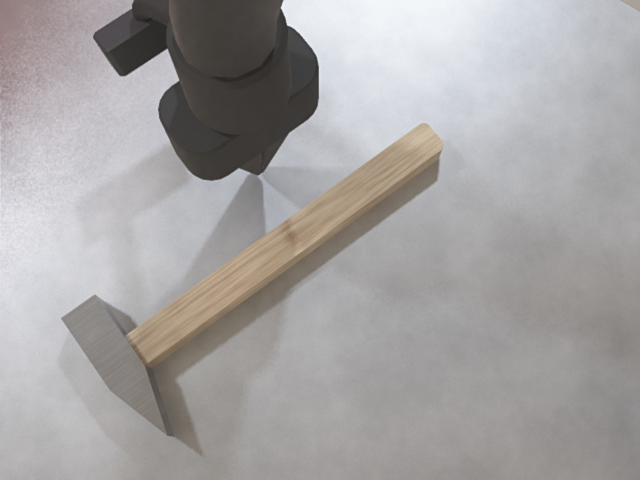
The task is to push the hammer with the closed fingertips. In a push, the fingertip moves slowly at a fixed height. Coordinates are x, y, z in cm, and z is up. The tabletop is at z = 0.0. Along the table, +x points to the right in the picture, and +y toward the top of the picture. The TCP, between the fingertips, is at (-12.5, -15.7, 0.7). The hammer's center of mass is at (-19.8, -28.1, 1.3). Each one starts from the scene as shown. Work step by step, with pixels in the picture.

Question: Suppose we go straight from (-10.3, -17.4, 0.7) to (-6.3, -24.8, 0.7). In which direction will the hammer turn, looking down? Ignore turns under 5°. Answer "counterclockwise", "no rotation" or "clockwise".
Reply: Center of mass: (142, 342)
Path: (287, 190) to (347, 296)
Looking along the push, its line passes 13.4 cm left of the center of mass.
Pushing on the left turns it clockwise.
Answer: clockwise

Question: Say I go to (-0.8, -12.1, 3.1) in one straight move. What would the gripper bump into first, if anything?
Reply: Path of the gripper's tip: (256, 168) to (426, 105)
Height above the table: 0.7 cm to 3.1 cm
Nothing is in the way.
Answer: Nothing

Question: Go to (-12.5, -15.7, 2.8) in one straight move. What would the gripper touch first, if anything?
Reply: Path of the gripper's tip: (256, 168) to (254, 157)
Height above the table: 0.7 cm to 2.8 cm
Nothing is in the way.
Answer: Nothing

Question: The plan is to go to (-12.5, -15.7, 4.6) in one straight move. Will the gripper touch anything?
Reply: Path of the gripper's tip: (256, 168) to (252, 148)
Height above the table: 0.7 cm to 4.6 cm
Nothing is in the way.
Answer: No.
